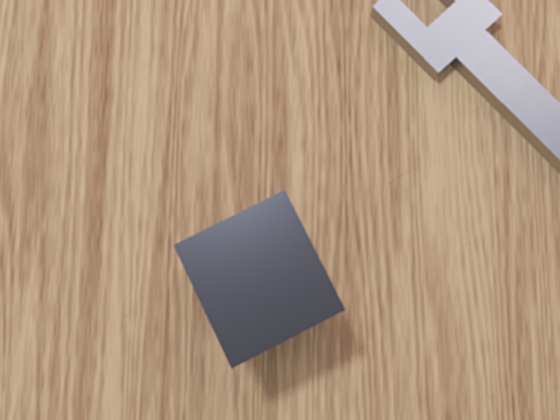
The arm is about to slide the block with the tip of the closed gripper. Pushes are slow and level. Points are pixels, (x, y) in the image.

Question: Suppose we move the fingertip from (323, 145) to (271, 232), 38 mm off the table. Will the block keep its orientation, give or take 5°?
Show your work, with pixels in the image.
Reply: In the image, it goes mostly down.
The center of mass is at (262, 276).
The push's line passes left of the center of mass.
Pushing down, left of the center of mass, turns it counterclockwise.
Answer: No
